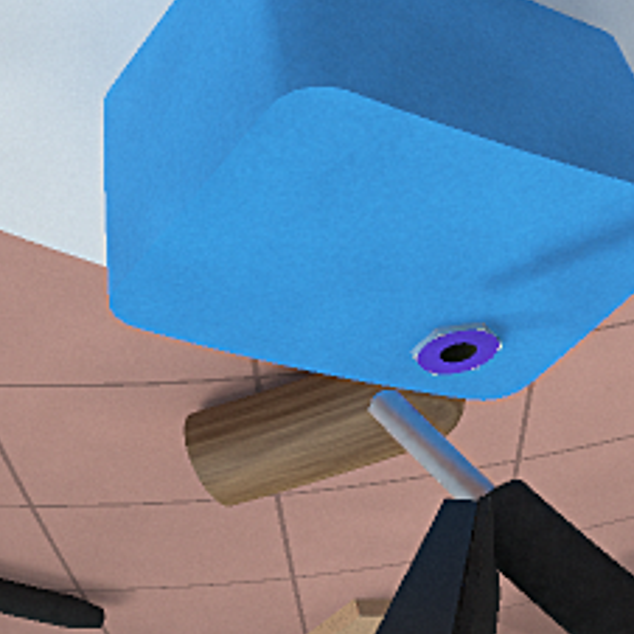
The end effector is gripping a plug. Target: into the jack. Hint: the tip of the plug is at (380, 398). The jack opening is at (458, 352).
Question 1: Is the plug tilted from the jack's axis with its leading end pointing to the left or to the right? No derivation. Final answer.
Left
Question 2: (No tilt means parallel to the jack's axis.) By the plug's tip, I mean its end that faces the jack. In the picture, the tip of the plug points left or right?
left
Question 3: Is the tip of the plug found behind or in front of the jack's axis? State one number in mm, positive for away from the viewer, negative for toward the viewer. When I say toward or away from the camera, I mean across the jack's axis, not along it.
-7.9
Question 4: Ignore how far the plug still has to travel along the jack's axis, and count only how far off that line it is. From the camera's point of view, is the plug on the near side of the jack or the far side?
The near side.
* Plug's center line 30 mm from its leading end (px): (576, 583)
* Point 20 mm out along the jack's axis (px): (506, 493)
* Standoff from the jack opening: 8.4 mm
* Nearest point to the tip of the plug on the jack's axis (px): (477, 409)
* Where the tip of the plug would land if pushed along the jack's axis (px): (364, 337)
